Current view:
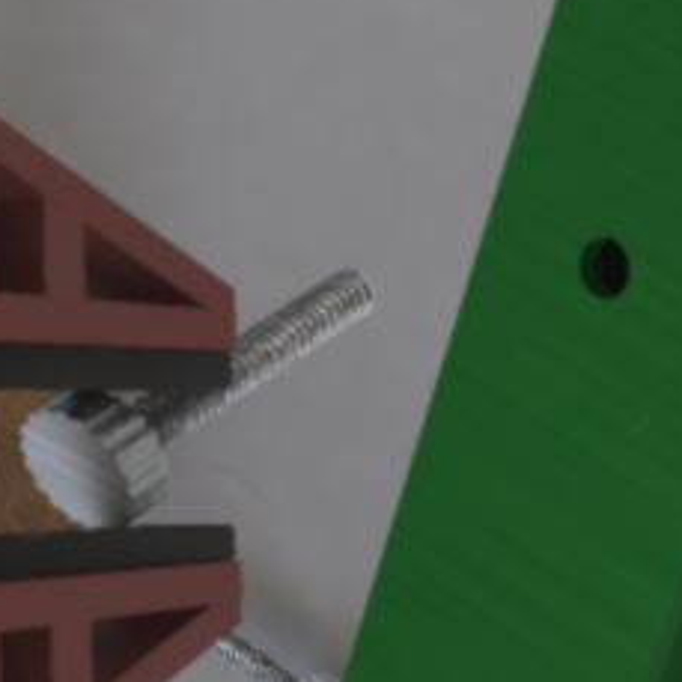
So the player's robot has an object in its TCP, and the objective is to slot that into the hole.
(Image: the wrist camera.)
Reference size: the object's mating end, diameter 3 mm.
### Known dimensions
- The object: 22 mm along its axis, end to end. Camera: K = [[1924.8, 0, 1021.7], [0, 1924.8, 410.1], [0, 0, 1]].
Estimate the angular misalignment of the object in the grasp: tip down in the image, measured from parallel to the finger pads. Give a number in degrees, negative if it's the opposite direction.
-29

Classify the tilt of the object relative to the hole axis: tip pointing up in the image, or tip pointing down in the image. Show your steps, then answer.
Tip at [357, 288]
20 mm back along its center line: [100, 456]
If it were straight, that would be at [63, 325]
The difference has a component of 135.7 px down in the image
At about 19.74 px/mm, that's 135.7 / 19.74 = 6.9 mm
Its back end leans asin(6.9 / 20) = 20° that way, so its tip points up in the image
=> Up

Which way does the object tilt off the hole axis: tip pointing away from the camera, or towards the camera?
Towards

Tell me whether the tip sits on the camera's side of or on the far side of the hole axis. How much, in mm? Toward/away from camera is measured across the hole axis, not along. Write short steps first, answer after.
Tip at [357, 288], hole at [604, 268]
Gap along the axis ≈ 24.0 mm
Pushed straight in, it lands at [609, 257]
Its miss has a component of 6.4 px towards the camera
Scale that way ≈ 11.34 px/mm
Offset = 6.4 / 11.34 = 0.6 mm
=> Camera's side, 0.6 mm
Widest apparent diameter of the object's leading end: 52 px
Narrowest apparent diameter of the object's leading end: 33 px
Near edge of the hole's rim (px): [630, 264]
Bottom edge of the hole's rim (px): [609, 299]
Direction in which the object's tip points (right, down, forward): [0.39, -0.48, 0.79]
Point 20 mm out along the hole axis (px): [400, 295]
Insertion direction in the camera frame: [0.43, -0.15, 0.89]
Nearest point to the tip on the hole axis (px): [352, 301]
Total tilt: 20 deg
